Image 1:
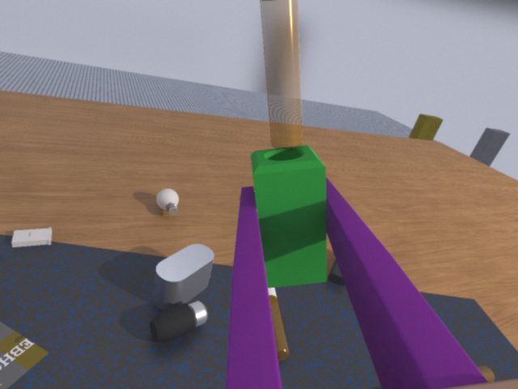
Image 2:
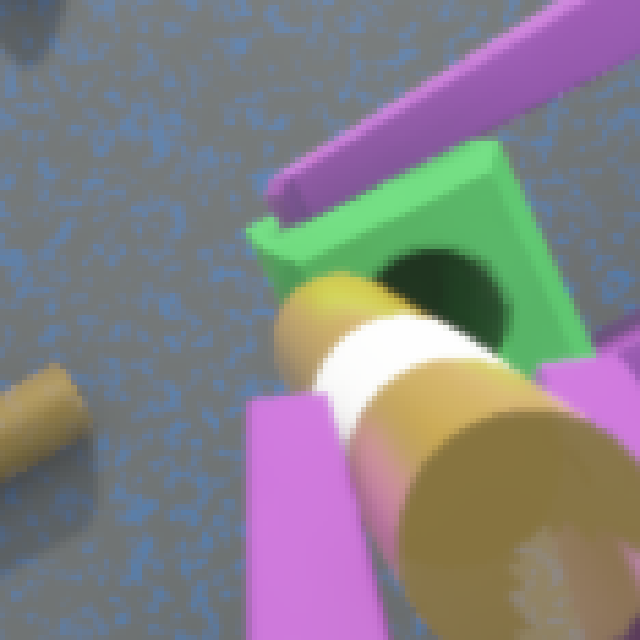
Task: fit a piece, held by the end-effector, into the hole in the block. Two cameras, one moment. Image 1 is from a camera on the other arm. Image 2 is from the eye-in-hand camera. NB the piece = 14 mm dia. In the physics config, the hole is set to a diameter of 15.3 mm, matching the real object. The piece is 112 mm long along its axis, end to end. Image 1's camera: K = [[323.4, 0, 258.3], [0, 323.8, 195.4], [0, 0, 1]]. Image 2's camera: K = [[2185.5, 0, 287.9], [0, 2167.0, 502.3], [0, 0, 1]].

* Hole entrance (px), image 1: [284, 154]
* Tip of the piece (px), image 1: [287, 144]
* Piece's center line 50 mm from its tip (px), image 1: [279, 16]
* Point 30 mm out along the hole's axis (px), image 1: [279, 77]
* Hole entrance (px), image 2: [434, 323]
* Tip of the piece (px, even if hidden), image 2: [339, 342]
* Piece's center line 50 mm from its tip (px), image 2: [395, 399]
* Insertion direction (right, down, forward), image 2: [-0.06, -0.17, 0.98]
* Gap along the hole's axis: 1.2 mm
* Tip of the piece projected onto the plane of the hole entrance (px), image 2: [338, 341]
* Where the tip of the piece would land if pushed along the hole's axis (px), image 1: [287, 147]
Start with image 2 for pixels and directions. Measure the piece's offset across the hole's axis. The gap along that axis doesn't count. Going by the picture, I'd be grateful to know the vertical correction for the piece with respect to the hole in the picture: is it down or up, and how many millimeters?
Up, 1.8 mm
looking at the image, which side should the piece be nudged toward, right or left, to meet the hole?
right
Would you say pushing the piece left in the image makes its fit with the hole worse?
Yes
